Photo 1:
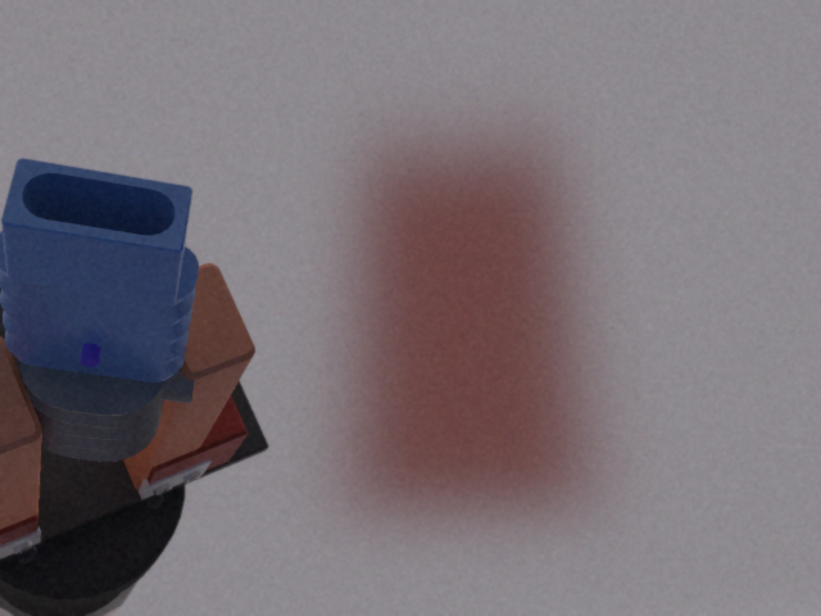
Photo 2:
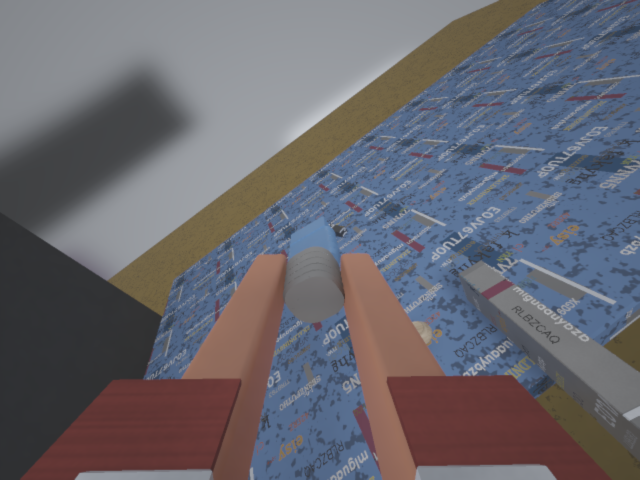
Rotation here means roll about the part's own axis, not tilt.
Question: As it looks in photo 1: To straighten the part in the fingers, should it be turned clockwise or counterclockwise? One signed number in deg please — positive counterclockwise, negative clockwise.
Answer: 31
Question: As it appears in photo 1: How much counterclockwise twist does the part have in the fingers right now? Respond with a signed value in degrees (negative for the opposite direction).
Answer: -31
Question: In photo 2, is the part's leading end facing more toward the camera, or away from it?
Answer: away
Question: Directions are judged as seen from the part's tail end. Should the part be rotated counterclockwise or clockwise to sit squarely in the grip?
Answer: clockwise
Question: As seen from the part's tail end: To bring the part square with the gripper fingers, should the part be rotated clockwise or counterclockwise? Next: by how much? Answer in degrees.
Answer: 31 deg clockwise
